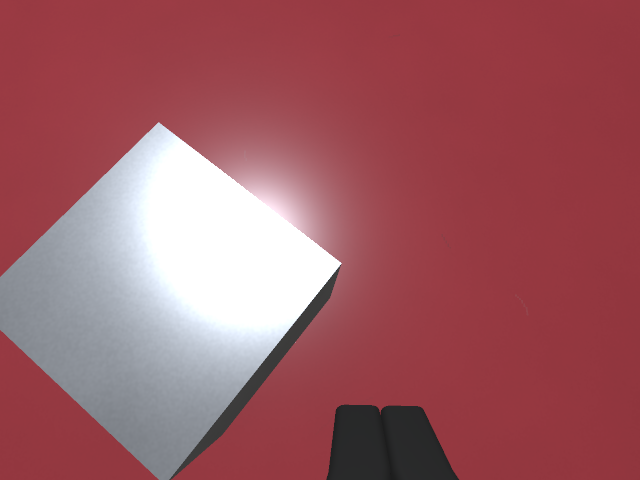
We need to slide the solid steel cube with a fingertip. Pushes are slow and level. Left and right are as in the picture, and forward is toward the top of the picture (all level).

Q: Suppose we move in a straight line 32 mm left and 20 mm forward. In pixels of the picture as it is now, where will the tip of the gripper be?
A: [243, 330]

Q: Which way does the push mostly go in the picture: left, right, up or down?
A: left

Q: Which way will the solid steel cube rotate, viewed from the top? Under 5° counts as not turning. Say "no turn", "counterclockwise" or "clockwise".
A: no turn

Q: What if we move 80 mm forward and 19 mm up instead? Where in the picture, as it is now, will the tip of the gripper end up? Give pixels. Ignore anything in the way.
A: [378, 65]

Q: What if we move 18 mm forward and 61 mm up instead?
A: [466, 312]

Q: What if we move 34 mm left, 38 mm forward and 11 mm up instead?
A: [228, 247]

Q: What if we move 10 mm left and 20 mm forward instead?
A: [332, 331]
